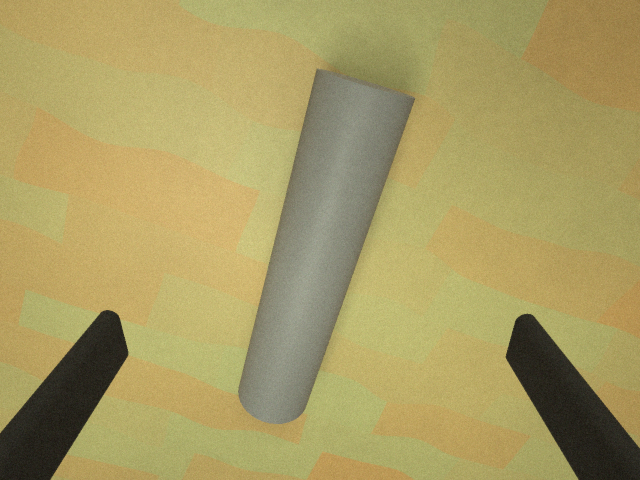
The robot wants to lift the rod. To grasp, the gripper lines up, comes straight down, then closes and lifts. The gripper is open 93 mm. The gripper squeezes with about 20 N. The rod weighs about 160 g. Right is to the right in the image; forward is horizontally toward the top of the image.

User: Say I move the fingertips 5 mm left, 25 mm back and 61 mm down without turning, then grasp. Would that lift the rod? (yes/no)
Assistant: no

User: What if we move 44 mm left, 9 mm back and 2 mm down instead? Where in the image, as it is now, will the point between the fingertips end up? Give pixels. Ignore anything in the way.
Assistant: (149, 356)

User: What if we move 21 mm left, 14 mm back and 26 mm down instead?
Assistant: (251, 316)

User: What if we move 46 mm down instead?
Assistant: (318, 249)

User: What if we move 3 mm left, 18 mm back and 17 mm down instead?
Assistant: (308, 345)

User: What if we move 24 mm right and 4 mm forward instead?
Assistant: (418, 322)

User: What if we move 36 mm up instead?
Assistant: (316, 479)

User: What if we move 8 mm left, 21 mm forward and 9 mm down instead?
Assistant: (285, 239)
